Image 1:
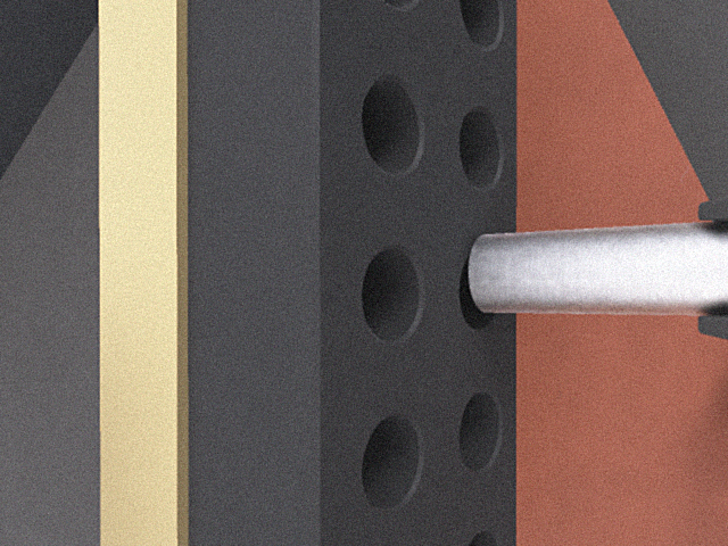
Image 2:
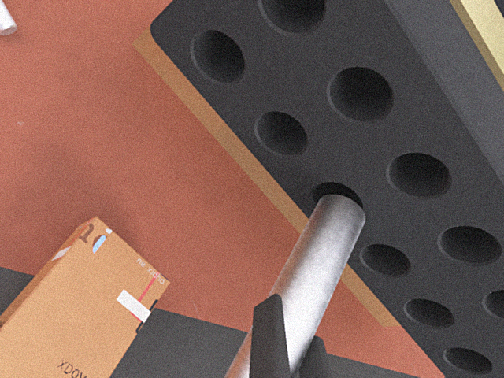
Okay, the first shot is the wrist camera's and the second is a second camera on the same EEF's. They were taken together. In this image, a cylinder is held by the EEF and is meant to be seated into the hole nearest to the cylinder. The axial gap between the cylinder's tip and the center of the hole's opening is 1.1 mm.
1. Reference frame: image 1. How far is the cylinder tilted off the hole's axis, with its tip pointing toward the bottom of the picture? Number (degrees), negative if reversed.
1.5
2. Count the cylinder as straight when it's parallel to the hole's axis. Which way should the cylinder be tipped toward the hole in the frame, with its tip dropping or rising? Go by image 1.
rising
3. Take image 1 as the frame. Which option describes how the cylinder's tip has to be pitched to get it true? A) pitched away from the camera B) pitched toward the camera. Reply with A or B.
A
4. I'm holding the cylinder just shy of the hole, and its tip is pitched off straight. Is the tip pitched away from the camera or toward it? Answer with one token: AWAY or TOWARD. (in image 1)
TOWARD
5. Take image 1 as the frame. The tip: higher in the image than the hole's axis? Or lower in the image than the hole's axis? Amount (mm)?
higher, 4.3 mm
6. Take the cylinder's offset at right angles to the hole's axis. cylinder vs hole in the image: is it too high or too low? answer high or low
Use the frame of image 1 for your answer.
high
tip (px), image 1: (486, 273)
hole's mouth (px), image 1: (482, 290)
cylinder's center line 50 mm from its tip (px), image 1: (709, 268)
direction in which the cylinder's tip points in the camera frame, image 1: [-0.82, 0.02, 0.58]
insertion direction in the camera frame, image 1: [-0.76, 0.00, 0.65]
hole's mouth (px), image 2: (335, 202)
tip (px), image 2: (341, 211)
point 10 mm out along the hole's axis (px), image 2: (327, 220)
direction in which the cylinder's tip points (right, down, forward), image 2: [0.46, -0.70, 0.55]
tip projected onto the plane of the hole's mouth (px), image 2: (342, 209)
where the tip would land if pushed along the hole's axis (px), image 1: (482, 273)
